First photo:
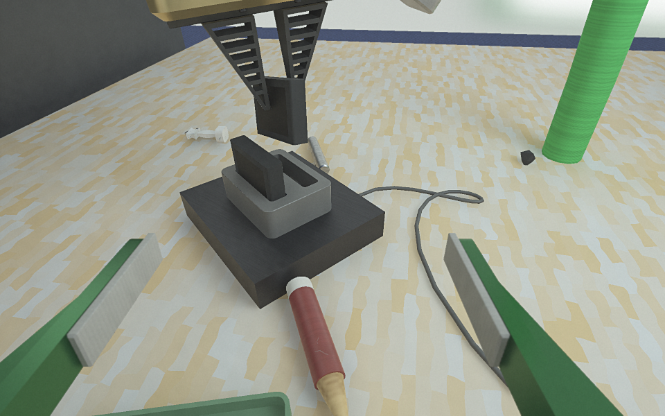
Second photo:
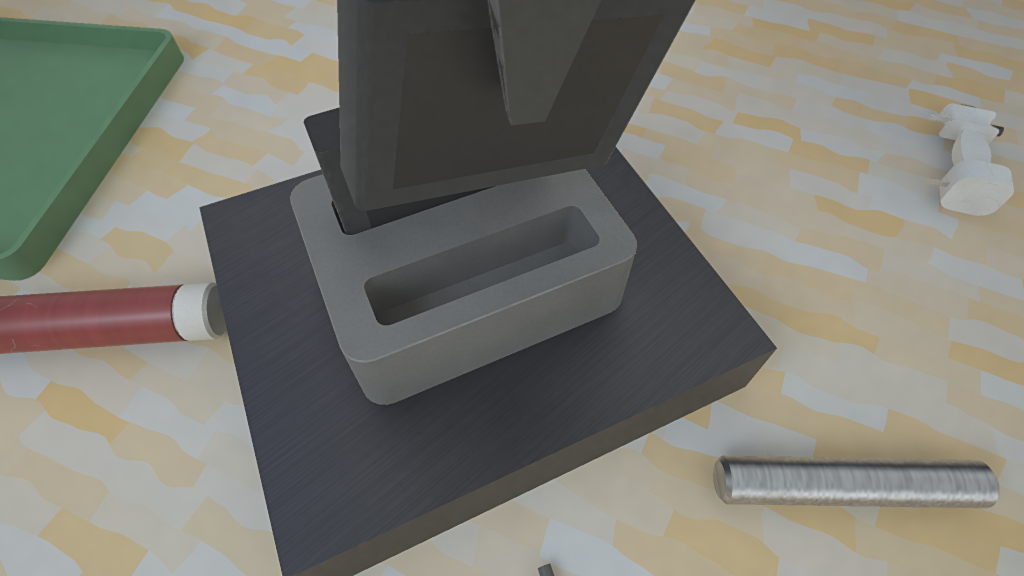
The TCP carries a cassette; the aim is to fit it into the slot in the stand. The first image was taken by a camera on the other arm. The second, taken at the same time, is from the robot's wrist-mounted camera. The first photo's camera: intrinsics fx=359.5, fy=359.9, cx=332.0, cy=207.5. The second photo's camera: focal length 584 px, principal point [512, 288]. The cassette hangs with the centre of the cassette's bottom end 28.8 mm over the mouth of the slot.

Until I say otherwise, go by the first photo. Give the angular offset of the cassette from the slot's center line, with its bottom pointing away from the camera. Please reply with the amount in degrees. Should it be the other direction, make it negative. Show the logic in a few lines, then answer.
Bottom at [281, 137]
30 mm back along its center line: [278, 97]
If it were straight, that would be at [277, 99]
The difference has a component of 3.4 px away from the camera
At about 0.49 px/mm, that's 3.4 / 0.49 = 6.9 mm
Its top leans asin(6.9 / 30) = 13° that way, so its bottom points towards the camera
=> -13
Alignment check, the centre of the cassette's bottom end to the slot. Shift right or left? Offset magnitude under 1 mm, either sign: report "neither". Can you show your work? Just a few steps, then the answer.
Bottom at [281, 137], slot at [290, 169]
Gap along the axis ≈ 28.8 mm
Pushed straight in, it lands at [284, 169]
Its miss has a component of 6.1 px left
Scale that way ≈ 1.23 px/mm
Offset = 6.1 / 1.23 = 5.0 mm
=> Right
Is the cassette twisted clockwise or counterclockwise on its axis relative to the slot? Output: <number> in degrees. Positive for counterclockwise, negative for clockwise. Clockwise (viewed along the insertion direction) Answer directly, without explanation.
-1
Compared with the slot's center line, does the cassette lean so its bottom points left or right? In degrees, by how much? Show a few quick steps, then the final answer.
Bottom at [281, 137]
30 mm back along its center line: [278, 97]
If it were straight, that would be at [277, 99]
The difference has a component of 1.1 px right
At about 1.38 px/mm, that's 1.1 / 1.38 = 0.8 mm
Its top leans asin(0.8 / 30) = 2° that way, so its bottom points left
=> Left, 2°
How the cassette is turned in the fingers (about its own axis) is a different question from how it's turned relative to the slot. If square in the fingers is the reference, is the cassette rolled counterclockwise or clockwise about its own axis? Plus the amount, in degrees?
Counterclockwise, 15°
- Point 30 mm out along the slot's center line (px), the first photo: [287, 135]
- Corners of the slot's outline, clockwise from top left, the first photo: [264, 158], [279, 153], [319, 181], [304, 187]
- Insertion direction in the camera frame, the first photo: [0.01, 0.80, 0.60]
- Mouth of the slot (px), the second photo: [485, 261]
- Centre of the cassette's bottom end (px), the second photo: [483, 162]
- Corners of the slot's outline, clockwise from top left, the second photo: [361, 281], [576, 203], [603, 243], [379, 329]
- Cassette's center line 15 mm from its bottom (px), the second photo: [498, 108]
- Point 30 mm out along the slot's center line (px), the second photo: [479, 175]
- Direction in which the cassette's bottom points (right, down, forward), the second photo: [-0.23, 0.49, 0.84]
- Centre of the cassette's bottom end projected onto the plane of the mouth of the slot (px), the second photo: [488, 245]
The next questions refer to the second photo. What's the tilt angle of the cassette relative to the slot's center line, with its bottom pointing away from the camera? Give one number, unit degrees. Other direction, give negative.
+4
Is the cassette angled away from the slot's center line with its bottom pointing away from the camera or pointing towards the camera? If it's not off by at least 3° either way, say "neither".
Away
